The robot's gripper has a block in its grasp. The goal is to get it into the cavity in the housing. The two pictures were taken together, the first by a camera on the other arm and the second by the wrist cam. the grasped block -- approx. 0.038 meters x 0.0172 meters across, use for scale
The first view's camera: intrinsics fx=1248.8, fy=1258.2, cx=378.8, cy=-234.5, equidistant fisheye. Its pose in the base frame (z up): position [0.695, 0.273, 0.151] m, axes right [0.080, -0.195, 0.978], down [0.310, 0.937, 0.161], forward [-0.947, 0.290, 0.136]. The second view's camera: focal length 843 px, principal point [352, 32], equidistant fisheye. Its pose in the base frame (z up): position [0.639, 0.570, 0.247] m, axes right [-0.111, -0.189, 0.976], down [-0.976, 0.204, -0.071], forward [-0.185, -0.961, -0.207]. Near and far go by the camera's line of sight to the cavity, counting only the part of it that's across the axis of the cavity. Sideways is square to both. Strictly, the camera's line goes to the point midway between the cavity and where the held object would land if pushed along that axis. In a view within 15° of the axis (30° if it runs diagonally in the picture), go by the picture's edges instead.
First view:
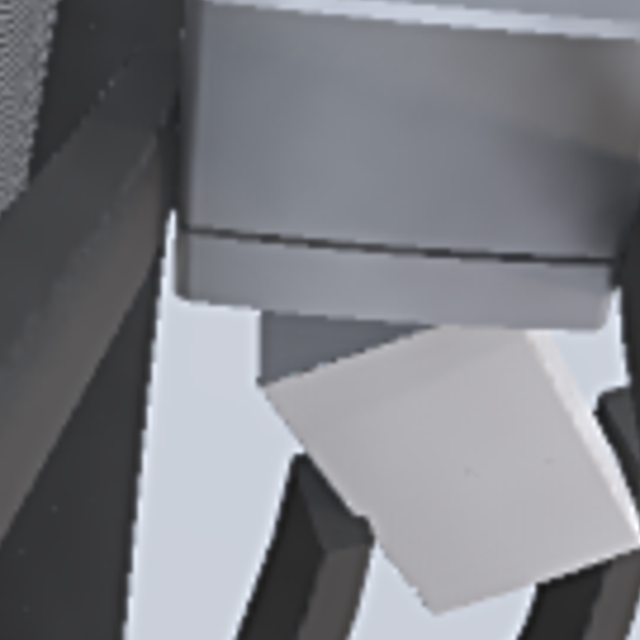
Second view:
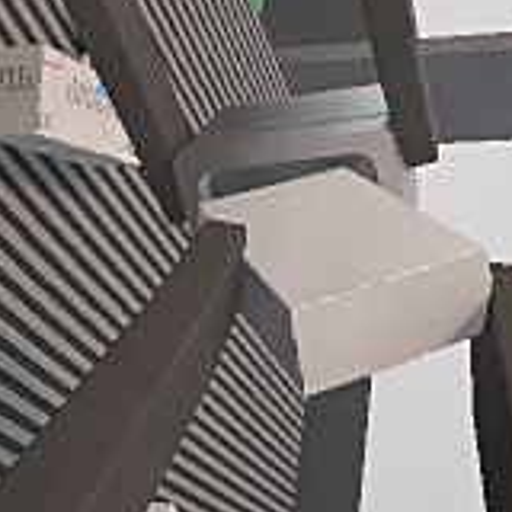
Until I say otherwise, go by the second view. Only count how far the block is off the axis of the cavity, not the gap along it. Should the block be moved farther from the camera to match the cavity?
Yes
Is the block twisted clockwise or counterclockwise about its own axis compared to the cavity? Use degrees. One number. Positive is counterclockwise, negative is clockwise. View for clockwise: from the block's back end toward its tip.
-2.8
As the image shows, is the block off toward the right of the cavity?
No
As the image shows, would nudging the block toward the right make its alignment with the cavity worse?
No
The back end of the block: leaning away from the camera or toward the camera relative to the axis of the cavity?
toward
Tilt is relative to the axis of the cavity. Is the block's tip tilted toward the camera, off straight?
No.
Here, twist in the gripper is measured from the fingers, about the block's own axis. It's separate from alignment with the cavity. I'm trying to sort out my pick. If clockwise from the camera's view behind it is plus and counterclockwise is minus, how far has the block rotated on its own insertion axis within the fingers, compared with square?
-17.4°
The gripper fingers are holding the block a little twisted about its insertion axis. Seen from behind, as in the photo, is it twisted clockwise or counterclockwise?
Counterclockwise
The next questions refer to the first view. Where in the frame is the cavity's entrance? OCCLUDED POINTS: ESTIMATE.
[390, 234]
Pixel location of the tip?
[377, 305]
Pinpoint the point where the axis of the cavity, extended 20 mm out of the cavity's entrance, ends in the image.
[374, 337]
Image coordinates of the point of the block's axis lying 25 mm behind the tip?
[444, 412]
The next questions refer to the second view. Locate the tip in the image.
[278, 218]
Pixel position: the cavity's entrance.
[291, 209]
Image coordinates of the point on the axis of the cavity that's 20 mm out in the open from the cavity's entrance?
[276, 243]
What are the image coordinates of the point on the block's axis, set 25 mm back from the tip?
[316, 251]
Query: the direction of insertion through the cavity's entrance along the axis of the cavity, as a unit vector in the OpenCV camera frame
[0.11, -0.20, 0.97]
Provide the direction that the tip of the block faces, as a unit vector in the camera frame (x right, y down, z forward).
[-0.40, -0.08, 0.91]
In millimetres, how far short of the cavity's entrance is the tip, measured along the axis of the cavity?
11 mm
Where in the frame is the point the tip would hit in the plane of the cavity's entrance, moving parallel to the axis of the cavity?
[287, 200]
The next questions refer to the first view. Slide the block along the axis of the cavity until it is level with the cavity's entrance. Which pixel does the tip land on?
[386, 245]
